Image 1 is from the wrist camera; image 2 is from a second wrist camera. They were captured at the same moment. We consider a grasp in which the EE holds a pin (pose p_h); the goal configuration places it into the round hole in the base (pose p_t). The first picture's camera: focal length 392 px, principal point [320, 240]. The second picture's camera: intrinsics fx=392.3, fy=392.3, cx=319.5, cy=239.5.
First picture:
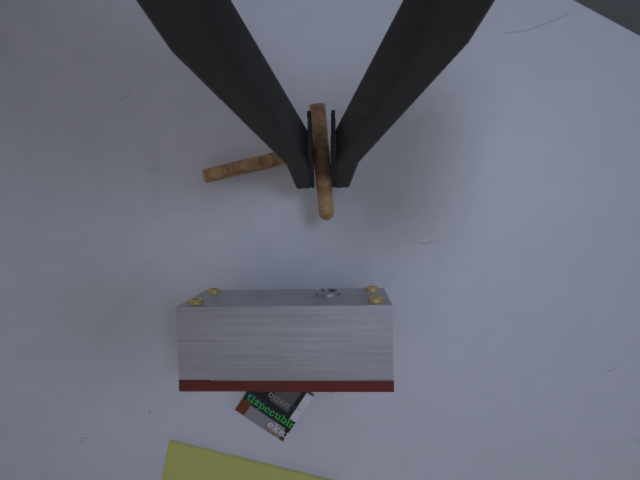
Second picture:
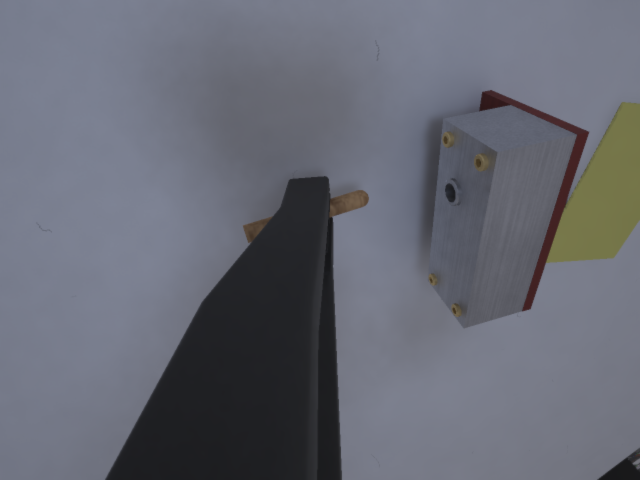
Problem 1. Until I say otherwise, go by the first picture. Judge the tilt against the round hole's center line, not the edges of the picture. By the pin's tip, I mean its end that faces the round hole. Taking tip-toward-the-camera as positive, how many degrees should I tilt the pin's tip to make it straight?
3 degrees
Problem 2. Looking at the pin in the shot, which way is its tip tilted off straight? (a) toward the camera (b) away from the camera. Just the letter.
b
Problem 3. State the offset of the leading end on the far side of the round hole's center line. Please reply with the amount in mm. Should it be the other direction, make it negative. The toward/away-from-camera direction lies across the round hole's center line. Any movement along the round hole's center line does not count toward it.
+10.2
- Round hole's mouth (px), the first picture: [328, 290]
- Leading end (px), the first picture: [327, 220]
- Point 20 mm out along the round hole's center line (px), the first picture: [326, 239]
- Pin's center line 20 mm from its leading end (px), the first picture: [322, 171]
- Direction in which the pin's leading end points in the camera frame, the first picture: [0.09, 0.99, 0.11]
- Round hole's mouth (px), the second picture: [450, 192]
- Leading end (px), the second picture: [368, 196]
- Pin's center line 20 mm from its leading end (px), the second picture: [316, 212]
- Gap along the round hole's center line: 27.4 mm
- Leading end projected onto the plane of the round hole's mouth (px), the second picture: [436, 180]
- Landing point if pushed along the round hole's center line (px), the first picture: [328, 285]
